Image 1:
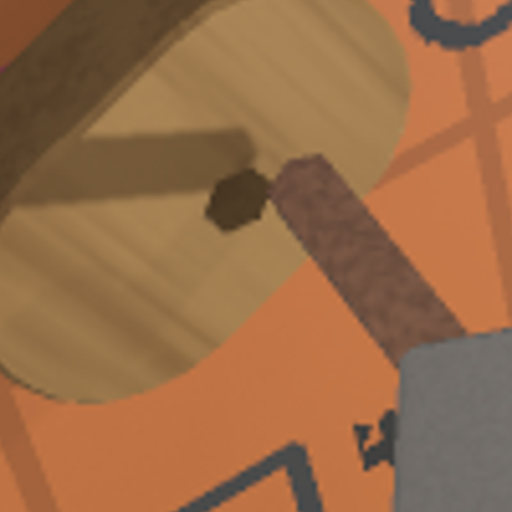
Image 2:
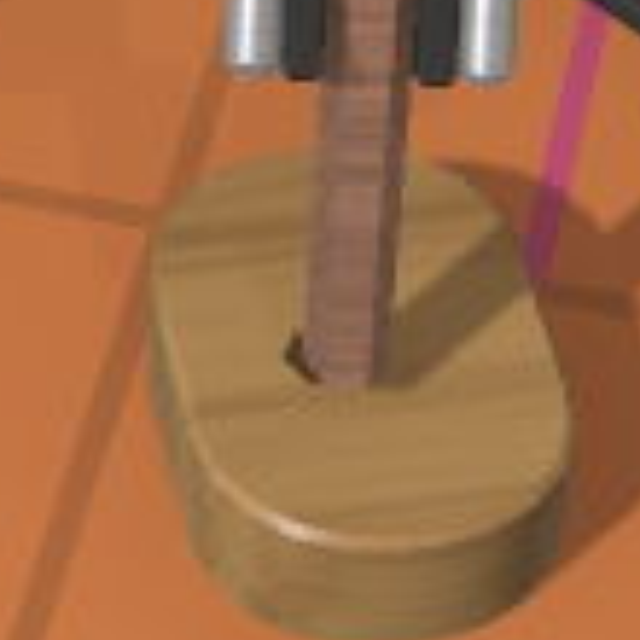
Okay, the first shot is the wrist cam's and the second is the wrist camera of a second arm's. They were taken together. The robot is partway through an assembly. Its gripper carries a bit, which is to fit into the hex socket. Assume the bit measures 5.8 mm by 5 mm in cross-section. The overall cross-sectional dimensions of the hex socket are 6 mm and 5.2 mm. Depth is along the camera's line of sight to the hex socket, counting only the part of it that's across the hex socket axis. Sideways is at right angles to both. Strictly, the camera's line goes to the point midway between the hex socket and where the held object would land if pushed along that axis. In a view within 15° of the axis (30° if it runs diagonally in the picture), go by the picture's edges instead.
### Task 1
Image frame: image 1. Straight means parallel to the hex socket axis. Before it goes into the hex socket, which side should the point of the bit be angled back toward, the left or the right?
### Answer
It should be angled back toward the left.
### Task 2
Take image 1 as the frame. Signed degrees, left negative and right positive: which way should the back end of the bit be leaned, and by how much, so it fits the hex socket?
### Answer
+2°
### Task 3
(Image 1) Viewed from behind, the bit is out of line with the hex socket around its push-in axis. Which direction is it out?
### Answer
Clockwise
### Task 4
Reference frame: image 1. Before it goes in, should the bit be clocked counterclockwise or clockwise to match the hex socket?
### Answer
counterclockwise
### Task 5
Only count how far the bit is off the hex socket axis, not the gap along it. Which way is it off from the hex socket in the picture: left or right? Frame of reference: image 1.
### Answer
Right
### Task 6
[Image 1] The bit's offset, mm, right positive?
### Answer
4.3 mm
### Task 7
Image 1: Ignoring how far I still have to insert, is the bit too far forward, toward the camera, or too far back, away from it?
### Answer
It's too far forward.
